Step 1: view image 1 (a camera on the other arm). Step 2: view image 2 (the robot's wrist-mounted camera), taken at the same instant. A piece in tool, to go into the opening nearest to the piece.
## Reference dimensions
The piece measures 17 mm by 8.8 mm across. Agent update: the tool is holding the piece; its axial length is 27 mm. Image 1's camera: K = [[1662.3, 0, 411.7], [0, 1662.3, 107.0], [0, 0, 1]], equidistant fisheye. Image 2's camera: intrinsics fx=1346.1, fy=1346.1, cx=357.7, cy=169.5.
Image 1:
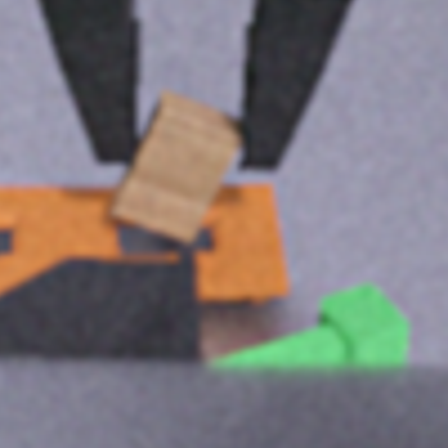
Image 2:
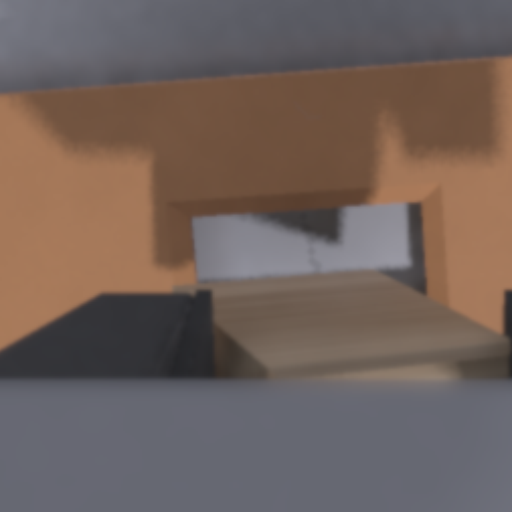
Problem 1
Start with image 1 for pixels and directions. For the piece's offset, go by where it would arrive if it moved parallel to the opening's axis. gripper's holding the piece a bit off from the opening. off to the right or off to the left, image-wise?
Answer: to the left
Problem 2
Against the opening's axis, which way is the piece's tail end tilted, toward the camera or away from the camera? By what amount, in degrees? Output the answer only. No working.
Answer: away, 1 deg
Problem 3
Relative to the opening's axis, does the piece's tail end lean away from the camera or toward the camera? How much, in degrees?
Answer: away, 1 deg
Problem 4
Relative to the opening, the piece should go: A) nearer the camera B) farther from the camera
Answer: B
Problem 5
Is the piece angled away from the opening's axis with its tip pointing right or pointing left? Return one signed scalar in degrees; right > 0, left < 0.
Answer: -22
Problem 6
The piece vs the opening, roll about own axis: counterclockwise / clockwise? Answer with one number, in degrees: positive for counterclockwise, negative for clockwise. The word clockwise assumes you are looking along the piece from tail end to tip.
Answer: -4
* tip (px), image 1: x=151, y=218
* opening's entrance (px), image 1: x=165, y=232
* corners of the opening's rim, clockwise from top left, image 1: x=116, y=217, x=212, y=215, x=215, y=248, x=117, y=250
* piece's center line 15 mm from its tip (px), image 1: x=180, y=159
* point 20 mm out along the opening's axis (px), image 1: x=166, y=150
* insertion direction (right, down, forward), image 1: [-0.09, 0.86, 0.51]
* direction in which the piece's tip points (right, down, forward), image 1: [-0.45, 0.80, 0.40]
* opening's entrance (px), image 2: x=310, y=279
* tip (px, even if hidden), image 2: x=273, y=328
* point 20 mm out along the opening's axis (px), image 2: x=297, y=348
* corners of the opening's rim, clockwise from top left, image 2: x=187, y=220, x=421, y=204, x=430, y=337, x=200, y=353
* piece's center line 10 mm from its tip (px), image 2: x=313, y=358
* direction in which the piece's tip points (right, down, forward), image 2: [-0.36, -0.12, 0.93]
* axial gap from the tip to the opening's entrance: 0.005 m
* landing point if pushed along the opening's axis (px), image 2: x=277, y=310
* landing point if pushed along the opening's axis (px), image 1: x=151, y=240
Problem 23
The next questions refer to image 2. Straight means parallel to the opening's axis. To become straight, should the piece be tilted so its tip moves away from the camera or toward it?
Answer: It should be tilted so its tip moves toward the camera.
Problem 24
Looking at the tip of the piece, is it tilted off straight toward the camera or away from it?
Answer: Away
